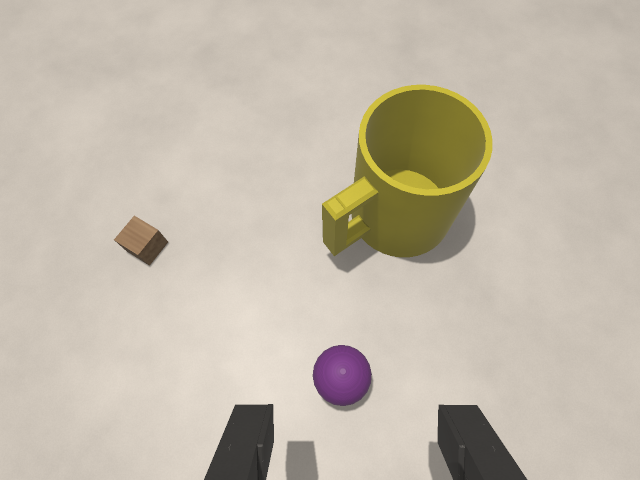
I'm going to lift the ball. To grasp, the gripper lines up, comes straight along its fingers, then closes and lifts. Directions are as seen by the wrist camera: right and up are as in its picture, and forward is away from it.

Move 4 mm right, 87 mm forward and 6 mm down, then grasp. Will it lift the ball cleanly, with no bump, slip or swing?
Yes

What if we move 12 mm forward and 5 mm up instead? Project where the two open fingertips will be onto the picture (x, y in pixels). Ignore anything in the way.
[277, 397] and [429, 397]
